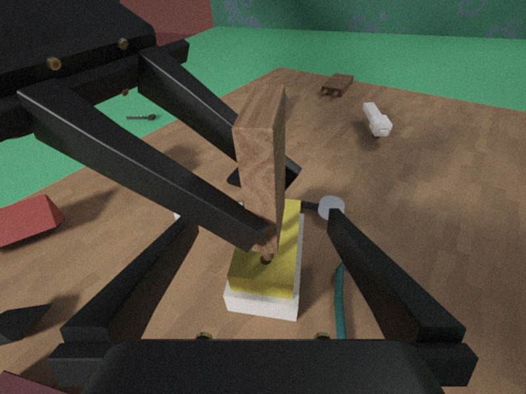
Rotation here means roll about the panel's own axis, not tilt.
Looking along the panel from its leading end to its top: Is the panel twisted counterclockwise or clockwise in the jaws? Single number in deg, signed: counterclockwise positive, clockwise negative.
-15
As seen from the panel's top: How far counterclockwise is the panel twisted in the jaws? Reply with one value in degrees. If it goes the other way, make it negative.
15
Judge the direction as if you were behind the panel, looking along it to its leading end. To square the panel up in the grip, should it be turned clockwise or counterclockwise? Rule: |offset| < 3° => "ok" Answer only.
Clockwise
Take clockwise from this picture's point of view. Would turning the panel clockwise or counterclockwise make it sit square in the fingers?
Clockwise
